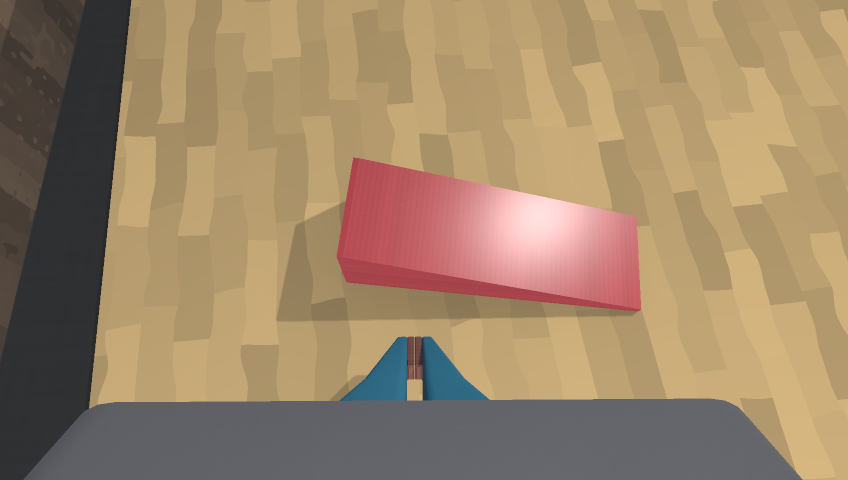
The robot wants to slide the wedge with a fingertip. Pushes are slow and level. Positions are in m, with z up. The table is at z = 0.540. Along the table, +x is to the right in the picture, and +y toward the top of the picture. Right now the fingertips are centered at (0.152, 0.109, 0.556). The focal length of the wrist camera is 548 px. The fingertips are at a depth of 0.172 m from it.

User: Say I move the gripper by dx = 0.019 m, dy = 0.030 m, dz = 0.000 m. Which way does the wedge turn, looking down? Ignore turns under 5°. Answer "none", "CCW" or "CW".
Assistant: CCW

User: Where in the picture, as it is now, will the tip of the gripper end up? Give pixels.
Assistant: (472, 254)

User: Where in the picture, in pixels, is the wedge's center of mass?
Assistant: (458, 237)

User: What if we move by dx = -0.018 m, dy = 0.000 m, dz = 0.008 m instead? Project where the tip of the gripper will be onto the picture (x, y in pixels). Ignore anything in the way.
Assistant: (355, 337)
